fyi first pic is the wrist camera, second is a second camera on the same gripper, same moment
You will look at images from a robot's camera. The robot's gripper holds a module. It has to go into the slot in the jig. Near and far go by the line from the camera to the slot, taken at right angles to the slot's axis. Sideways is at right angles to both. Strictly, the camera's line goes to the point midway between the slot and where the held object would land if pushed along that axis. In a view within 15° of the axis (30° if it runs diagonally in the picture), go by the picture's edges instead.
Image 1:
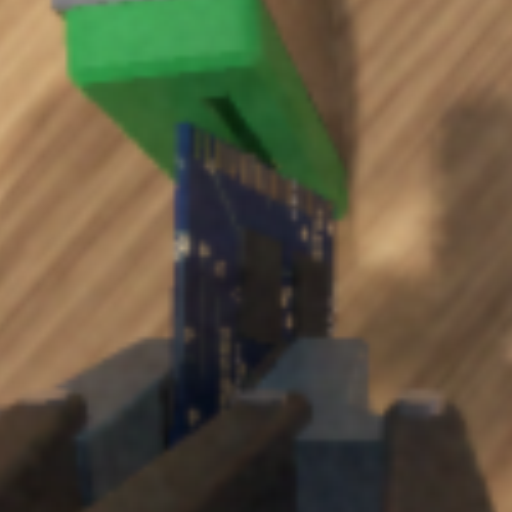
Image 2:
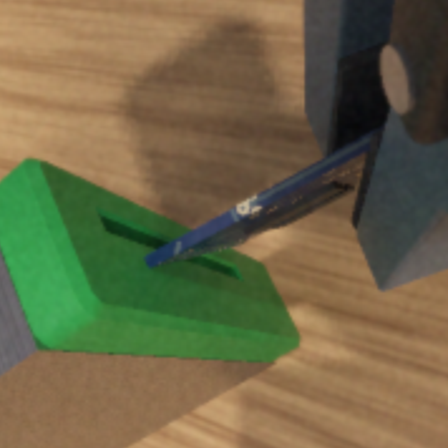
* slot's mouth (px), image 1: [254, 152]
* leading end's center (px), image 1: [265, 167]
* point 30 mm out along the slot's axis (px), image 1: [276, 382]
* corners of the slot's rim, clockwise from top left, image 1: [204, 100], [227, 97], [292, 192], [275, 194]
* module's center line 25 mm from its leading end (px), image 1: [262, 354]
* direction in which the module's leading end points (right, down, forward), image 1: [0.00, -1.00, 0.09]
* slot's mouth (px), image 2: [184, 251]
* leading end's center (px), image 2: [200, 250]
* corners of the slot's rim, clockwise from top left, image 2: [99, 210], [236, 266], [242, 278], [106, 228]
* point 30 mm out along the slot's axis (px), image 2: [359, 131]
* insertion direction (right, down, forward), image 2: [-0.81, 0.48, 0.34]
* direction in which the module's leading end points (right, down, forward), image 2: [-0.85, 0.38, 0.37]
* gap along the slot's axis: 0.9 mm
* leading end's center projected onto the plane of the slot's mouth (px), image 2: [195, 253]
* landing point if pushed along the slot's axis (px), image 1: [264, 160]
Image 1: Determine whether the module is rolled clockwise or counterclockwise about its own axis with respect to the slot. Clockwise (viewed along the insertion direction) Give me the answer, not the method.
counterclockwise
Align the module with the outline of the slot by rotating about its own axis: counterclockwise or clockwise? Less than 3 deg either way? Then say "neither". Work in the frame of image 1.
clockwise
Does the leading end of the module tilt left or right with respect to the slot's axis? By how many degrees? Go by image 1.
right, 6.5 deg
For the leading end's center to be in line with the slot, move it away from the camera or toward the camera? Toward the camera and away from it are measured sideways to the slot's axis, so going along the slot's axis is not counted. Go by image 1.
toward
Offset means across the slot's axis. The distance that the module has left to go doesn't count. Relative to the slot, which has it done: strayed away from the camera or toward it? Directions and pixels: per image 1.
away
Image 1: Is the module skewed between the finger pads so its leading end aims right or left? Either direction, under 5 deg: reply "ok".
ok
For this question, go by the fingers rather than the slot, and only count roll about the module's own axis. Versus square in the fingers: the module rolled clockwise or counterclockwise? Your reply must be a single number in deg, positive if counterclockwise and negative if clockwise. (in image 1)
17.9
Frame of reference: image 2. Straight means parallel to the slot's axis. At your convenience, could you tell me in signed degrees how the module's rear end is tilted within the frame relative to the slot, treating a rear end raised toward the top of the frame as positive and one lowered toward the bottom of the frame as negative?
-5.9°
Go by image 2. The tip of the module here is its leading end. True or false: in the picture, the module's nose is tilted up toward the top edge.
True
